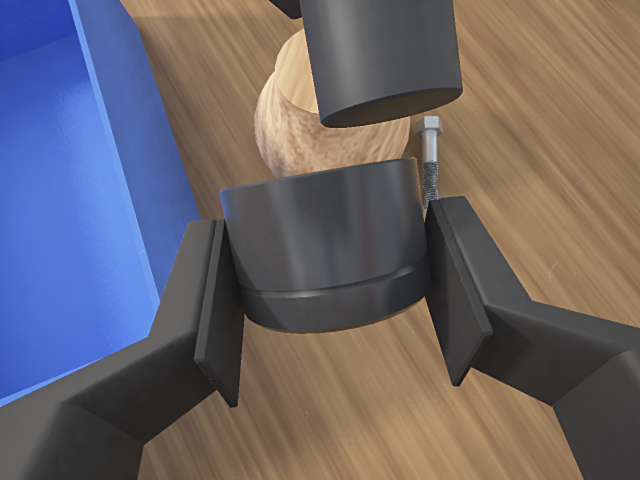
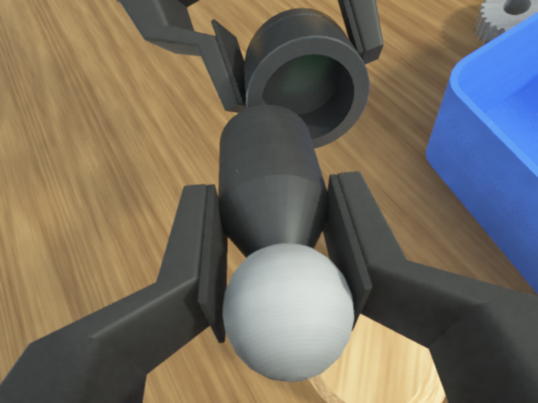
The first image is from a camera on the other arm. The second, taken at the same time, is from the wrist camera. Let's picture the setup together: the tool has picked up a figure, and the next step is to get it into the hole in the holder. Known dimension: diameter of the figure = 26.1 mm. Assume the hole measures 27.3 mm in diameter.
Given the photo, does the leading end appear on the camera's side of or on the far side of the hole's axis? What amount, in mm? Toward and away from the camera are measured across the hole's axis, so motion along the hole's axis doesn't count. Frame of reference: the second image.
far side, 5 mm
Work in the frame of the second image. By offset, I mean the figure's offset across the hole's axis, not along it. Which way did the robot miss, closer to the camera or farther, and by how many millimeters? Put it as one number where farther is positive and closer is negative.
+5 mm
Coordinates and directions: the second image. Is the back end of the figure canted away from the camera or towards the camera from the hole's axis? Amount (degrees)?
0°
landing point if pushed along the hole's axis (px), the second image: (263, 126)
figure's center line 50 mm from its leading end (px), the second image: (288, 313)
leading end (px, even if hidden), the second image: (265, 144)
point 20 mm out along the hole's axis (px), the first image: (298, 61)
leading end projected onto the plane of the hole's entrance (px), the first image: (395, 160)
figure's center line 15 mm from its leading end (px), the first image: (376, 27)
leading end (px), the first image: (389, 112)
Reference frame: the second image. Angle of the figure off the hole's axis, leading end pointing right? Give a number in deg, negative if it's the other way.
-1
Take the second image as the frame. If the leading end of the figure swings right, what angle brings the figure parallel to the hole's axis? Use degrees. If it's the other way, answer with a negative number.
1
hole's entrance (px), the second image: (307, 102)
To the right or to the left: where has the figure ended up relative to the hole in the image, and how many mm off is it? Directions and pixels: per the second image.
To the left, 15 mm
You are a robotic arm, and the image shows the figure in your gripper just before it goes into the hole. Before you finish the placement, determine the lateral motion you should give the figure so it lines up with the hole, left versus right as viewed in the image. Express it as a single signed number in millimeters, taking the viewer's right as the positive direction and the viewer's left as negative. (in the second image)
+15 mm
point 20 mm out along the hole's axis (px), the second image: (320, 143)
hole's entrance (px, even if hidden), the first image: (317, 174)
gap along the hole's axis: 9 mm
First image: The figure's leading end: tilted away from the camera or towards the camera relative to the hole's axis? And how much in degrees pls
0°
